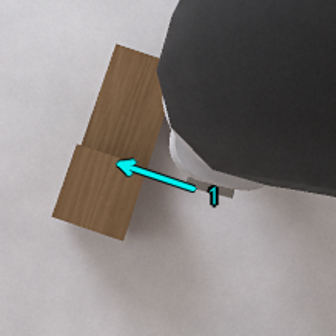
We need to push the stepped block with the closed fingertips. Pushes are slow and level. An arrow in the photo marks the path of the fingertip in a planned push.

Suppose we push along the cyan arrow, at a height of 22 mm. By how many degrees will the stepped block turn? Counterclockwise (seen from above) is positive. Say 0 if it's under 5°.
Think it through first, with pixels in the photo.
The push goes from (193, 188) to (119, 163).
In the photo, it goes mostly left.
The center of mass is at (112, 160).
The push's line passes through the center of mass.
Pushing left, through the center of mass, slides it with almost no turn.
Answer: 0
